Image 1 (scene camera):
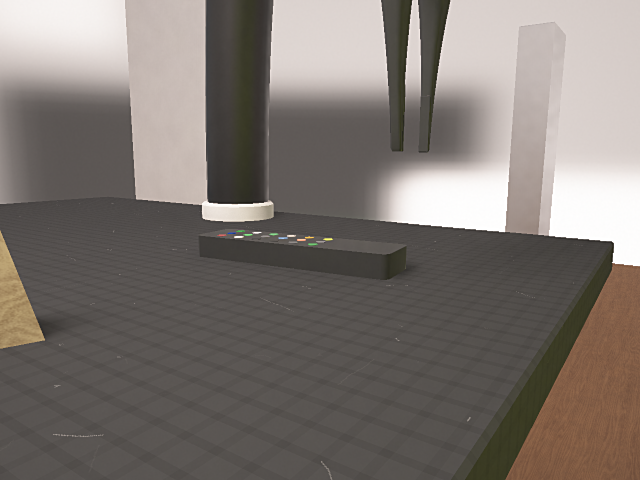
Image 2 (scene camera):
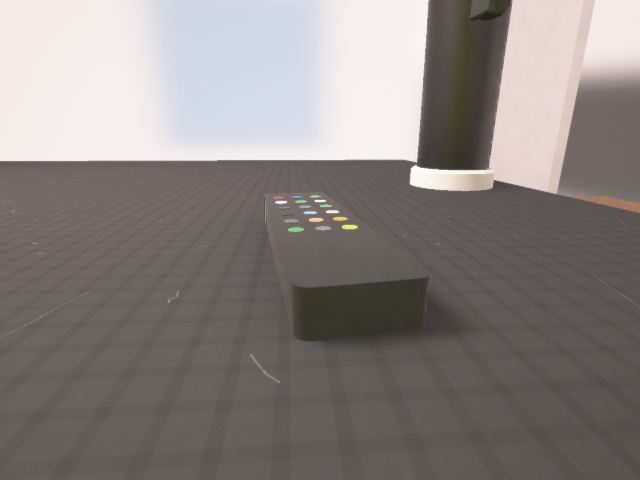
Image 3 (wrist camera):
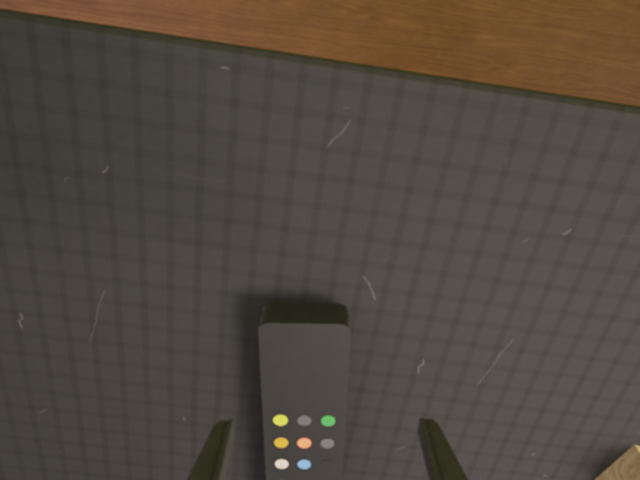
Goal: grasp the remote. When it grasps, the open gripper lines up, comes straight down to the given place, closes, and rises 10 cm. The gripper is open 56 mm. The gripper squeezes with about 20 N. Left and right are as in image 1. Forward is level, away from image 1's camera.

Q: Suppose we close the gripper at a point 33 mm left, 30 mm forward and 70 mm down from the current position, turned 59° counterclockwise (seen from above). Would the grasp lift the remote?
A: No
